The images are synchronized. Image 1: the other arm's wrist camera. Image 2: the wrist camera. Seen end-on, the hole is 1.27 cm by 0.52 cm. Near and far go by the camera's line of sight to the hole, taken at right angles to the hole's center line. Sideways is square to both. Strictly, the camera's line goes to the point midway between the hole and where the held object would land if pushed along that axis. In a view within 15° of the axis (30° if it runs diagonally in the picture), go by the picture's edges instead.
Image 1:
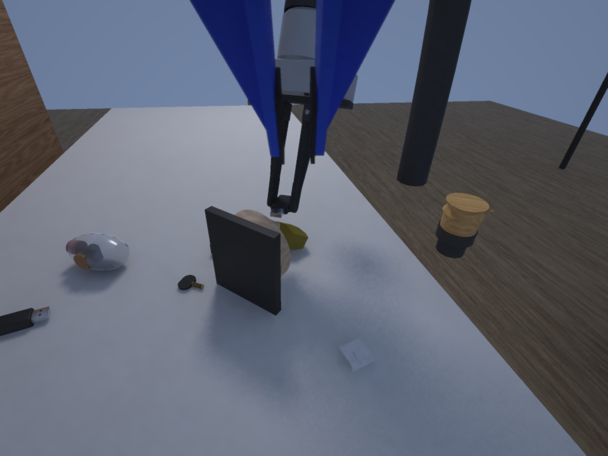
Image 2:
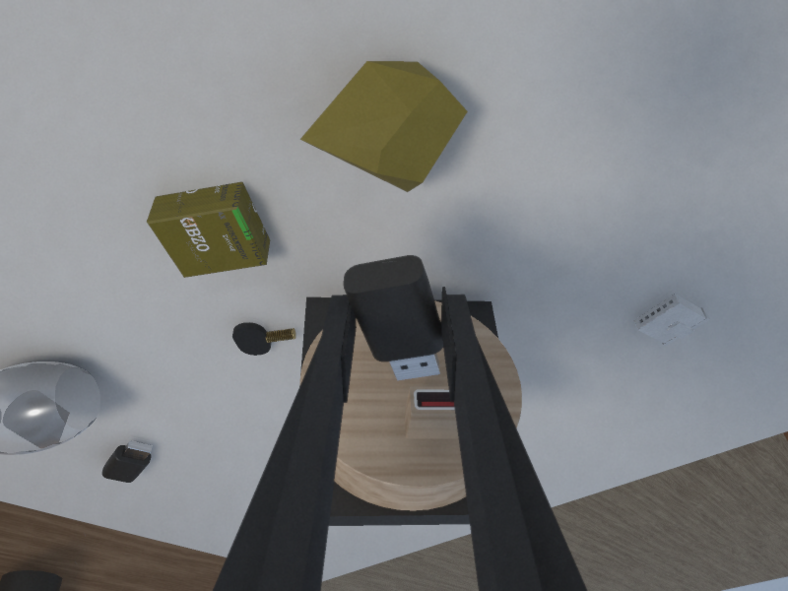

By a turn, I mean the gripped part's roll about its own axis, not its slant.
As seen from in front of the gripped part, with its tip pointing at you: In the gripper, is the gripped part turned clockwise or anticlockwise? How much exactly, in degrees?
Clockwise, 1°
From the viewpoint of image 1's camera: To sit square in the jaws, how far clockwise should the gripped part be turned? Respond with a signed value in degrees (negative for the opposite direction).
-1
